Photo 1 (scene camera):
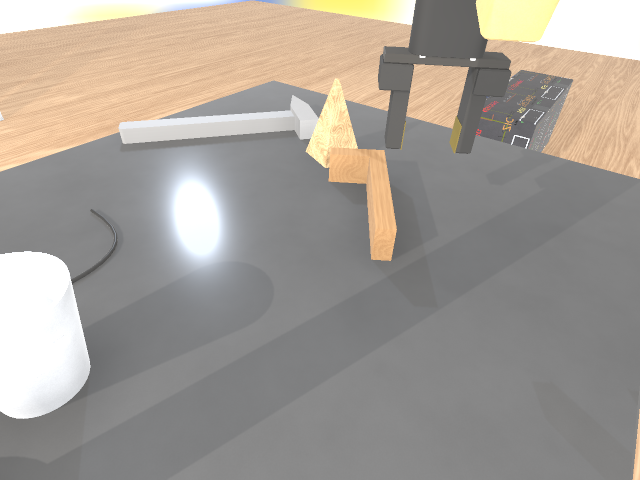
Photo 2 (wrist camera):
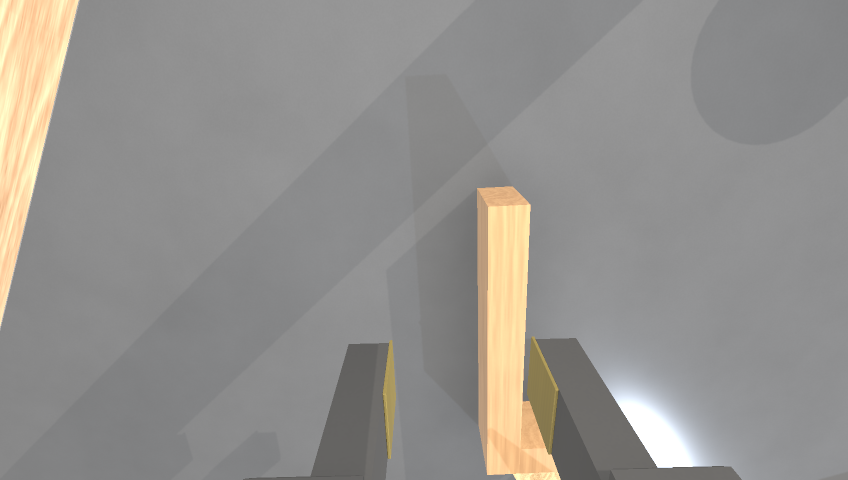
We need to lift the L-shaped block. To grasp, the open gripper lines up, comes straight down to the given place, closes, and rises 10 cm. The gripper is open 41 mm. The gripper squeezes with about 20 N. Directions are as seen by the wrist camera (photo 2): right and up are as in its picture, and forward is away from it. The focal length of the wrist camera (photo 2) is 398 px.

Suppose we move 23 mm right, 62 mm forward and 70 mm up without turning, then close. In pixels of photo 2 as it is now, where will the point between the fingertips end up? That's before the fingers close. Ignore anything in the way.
(498, 172)

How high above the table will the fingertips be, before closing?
13 mm

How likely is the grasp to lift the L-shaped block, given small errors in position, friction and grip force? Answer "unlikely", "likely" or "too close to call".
too close to call

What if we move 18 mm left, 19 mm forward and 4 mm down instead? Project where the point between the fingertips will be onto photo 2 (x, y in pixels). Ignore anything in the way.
(406, 361)

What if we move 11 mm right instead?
(499, 367)

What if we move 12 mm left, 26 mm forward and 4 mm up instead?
(421, 335)

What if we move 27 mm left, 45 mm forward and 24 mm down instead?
(387, 390)

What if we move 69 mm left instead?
(234, 367)

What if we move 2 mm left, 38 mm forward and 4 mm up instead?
(447, 326)

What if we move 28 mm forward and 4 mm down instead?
(454, 354)

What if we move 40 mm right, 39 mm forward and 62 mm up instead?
(552, 181)
